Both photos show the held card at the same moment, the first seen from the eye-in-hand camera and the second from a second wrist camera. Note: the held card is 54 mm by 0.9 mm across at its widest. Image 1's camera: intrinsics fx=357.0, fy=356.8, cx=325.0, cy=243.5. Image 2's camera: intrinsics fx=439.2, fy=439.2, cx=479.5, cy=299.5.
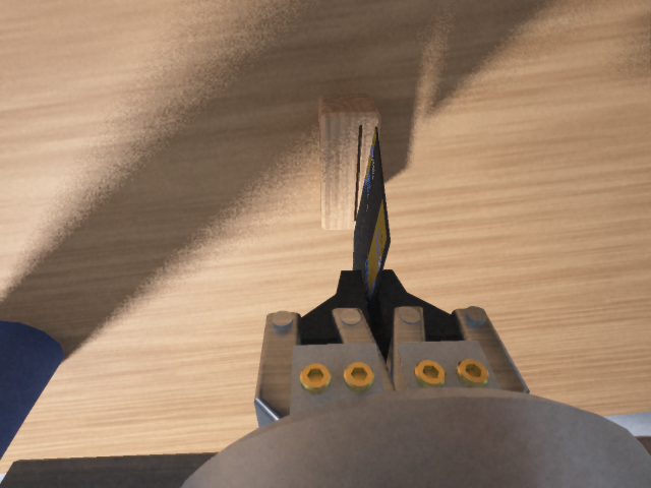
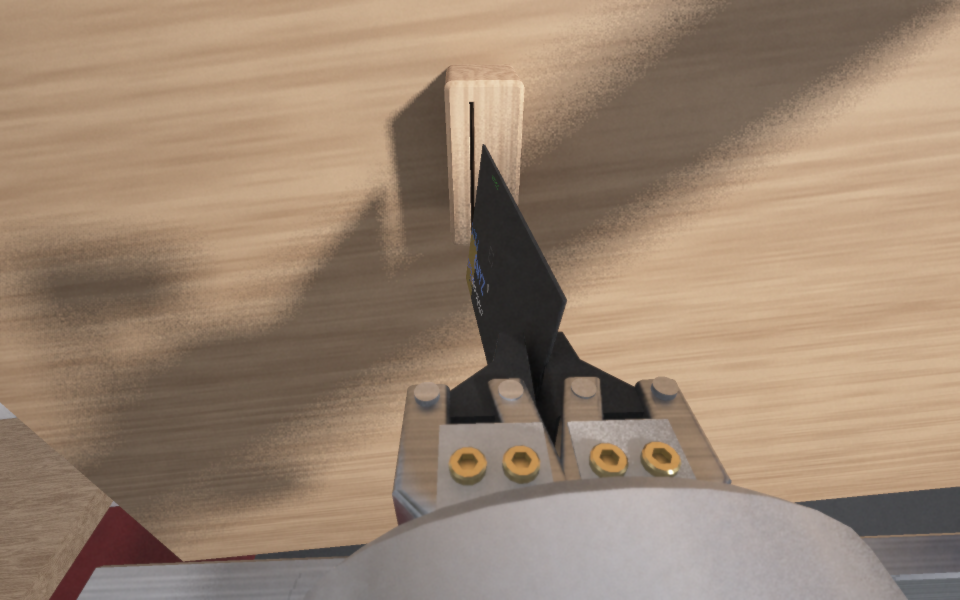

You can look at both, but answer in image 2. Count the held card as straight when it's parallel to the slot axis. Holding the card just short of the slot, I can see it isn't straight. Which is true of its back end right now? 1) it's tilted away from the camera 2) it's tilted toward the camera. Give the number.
1

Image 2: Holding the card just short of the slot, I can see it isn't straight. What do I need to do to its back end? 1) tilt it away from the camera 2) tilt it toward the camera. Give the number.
2

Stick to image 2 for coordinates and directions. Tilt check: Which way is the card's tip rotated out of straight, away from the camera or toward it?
The tip is rotated 2° toward the camera.

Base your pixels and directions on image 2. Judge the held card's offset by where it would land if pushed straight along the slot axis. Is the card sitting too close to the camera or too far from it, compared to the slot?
Too far

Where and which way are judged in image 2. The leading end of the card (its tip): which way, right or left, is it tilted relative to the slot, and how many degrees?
Left, 7°

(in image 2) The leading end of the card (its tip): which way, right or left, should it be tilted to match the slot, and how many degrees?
Right, 7°

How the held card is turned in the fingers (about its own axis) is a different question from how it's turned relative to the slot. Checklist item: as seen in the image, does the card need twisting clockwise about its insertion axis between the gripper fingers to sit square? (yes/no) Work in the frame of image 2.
No

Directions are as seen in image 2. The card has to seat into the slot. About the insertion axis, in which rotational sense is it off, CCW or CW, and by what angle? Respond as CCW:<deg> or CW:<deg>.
CW:7

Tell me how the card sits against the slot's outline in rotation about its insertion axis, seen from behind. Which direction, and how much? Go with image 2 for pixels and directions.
Clockwise, 7 degrees
